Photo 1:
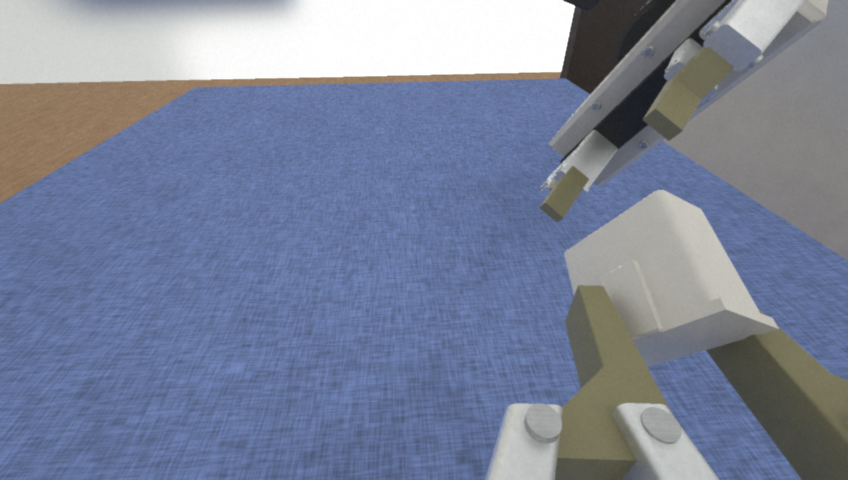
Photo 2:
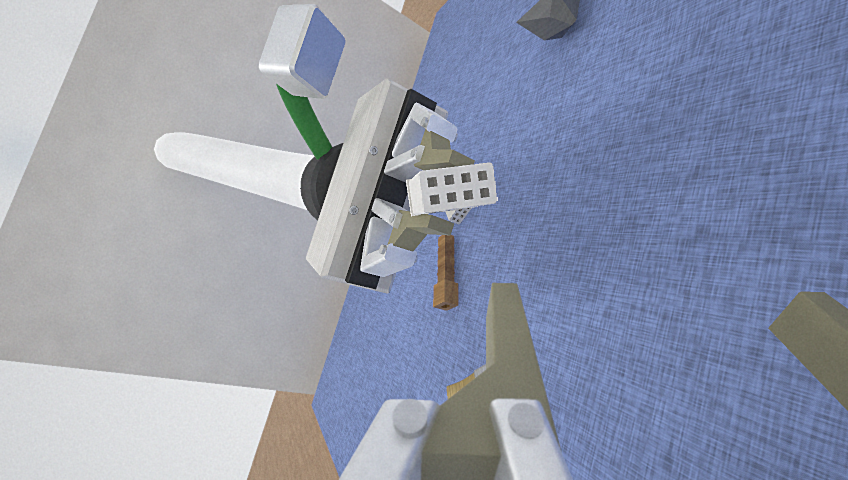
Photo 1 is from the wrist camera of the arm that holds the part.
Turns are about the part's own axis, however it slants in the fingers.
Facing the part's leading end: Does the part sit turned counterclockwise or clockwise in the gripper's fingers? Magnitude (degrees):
26.6 degrees counterclockwise
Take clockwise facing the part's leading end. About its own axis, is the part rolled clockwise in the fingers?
No
